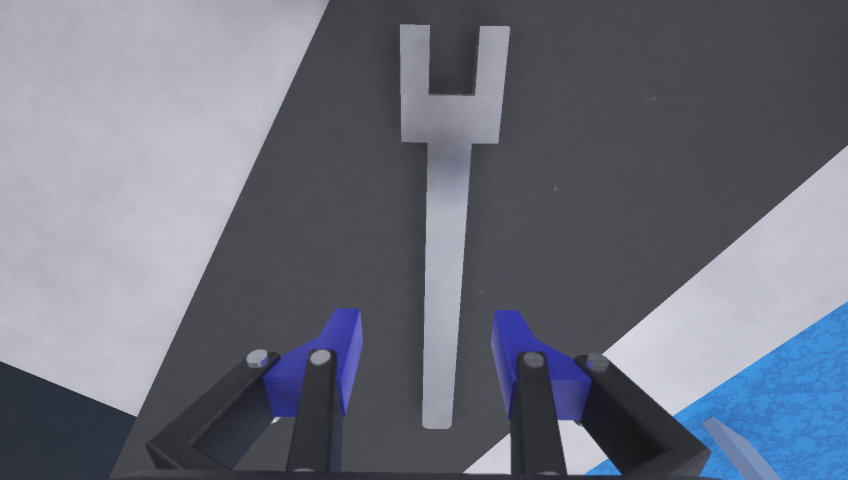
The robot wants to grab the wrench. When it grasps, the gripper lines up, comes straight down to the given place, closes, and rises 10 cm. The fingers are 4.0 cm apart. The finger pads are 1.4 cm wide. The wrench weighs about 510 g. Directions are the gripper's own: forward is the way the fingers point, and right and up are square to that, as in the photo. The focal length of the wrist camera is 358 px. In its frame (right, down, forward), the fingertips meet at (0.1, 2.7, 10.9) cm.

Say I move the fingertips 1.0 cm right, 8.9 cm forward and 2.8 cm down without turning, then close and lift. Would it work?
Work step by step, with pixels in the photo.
Open fingertips: (409, 262) and (480, 263)
Their height above the table: 0.2 cm
Way in: clear.
The fingers overlap it by 0.9 cm from their tips.
Width at the pads: 1.9 cm
Once gripped, the pads press on it head-on.
Weight: about 510 g
Center of mass: (443, 258), 0.6 cm horizontally from the middle of where it's gripped
The pads can hold that.
Answer: Yes

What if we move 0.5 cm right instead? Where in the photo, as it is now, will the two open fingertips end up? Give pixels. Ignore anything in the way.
(377, 326) and (508, 328)

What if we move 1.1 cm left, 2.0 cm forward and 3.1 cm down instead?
(348, 355) and (449, 356)

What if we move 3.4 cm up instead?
(352, 225) and (503, 226)

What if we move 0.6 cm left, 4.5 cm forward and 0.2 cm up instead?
(364, 252) and (460, 253)
